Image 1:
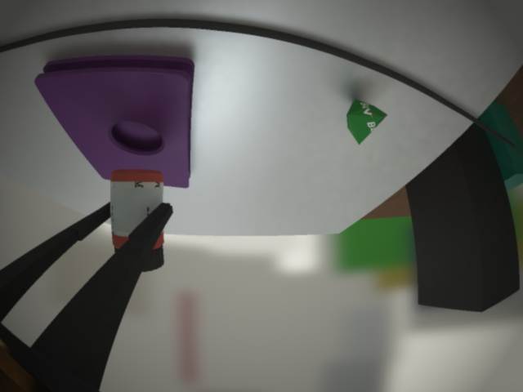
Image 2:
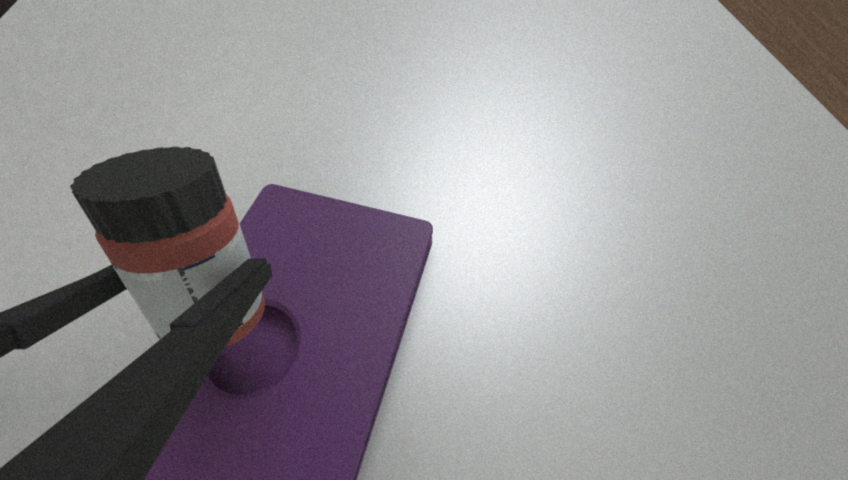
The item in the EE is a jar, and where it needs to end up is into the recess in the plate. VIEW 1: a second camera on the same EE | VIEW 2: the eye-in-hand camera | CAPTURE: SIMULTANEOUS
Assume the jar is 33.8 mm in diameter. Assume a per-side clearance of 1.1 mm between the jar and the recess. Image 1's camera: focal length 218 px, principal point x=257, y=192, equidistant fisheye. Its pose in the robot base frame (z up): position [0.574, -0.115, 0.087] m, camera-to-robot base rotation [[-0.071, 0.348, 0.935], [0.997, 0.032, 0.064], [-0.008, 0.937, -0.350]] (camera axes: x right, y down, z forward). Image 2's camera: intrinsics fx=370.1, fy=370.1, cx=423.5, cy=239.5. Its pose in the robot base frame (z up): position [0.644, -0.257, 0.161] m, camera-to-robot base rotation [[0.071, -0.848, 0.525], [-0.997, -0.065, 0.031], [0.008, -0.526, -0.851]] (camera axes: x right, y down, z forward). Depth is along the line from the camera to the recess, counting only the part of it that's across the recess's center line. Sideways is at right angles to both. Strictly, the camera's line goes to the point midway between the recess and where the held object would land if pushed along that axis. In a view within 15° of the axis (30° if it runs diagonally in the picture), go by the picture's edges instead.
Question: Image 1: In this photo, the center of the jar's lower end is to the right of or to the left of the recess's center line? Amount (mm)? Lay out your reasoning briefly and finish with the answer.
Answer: Leading end at x=137, y=170, recess at x=135, y=140
Gap along the axis ≈ 20.2 mm
Pushed straight in, it lands at x=144, y=142
Its miss has a component of 9.3 px to the right
Scale that way ≈ 1.47 px/mm
Offset = 9.3 / 1.47 = 6.3 mm
So: right, 6.3 mm
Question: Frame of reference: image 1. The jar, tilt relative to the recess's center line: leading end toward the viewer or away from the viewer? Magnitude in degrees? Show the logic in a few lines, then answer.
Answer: If it were straight, the jar would be seen about 68° from end-on
It's seen about 86° from end-on
Its back end leans 86 - 68 = 18° away from the viewer, so its leading end points toward the viewer
So: toward, 18 deg
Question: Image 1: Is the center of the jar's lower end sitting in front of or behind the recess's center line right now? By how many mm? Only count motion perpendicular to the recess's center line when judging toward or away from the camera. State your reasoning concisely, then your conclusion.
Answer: Image 1: leading end at x=137, y=170, recess at x=135, y=140
Image 2: leading end at x=216, y=319, recess at x=249, y=345
Let g be the gap along the axis, d the offset away from image 1's camera, and s the offset to the right in image 1
s ≈ 6.3 mm
In image 1 it looks 17.6 mm out along the axis: 0.87 g + 0.49 d - 0.01 s = 17.6
In image 2 it looks -0.7 mm across the axis (down is positive): -1.0 d - 0.08 s = -0.7
Solving: g = 20.2 mm, d = 0.2 mm
So: behind, 0.2 mm
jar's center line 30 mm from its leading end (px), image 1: x=137, y=220
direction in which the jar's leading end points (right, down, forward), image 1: [0.02, -1.00, -0.02]
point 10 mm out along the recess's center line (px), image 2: x=239, y=338
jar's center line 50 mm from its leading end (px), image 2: x=159, y=196
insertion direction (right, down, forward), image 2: [-0.01, 0.53, 0.85]
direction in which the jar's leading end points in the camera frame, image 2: [-0.02, 0.80, 0.60]
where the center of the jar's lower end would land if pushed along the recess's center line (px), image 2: x=239, y=336
